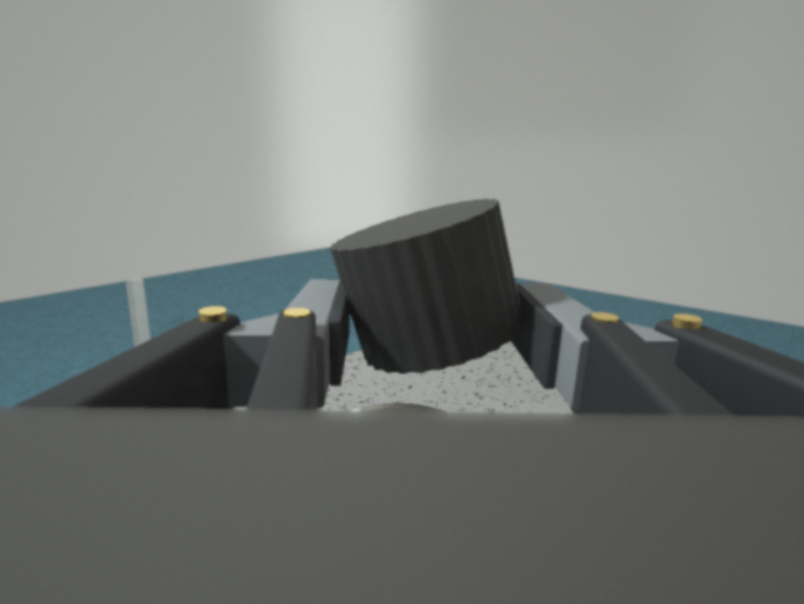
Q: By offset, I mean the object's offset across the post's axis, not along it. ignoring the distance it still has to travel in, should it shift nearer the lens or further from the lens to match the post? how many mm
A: nearer the lens, 19.3 mm
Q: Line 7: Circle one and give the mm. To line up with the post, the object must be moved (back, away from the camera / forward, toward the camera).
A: Forward, toward the camera, 19.3 mm
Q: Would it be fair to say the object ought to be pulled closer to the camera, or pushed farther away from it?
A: pulled
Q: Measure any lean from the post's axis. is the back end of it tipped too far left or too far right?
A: left
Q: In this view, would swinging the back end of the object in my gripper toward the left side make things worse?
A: Yes
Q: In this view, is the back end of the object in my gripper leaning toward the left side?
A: Yes
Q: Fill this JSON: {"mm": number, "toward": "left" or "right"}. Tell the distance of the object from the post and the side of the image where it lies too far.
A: {"mm": 8.2, "toward": "right"}
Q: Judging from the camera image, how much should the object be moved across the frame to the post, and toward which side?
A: 8.2 mm toward the left
